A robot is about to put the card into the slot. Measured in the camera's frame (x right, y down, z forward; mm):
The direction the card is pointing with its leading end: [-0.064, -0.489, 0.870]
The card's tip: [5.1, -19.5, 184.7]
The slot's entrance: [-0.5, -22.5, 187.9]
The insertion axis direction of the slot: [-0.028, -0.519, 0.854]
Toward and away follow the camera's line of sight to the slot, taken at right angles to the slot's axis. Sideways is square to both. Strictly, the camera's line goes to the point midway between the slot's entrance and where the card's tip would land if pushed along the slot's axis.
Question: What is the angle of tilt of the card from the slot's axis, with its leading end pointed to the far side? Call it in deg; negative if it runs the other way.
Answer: 2
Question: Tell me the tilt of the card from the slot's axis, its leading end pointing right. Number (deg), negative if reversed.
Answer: -2
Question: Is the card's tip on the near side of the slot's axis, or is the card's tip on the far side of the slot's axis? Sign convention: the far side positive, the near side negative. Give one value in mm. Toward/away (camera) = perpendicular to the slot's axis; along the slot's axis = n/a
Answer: 1.4
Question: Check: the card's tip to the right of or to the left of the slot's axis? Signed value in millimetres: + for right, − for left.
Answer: 5.3
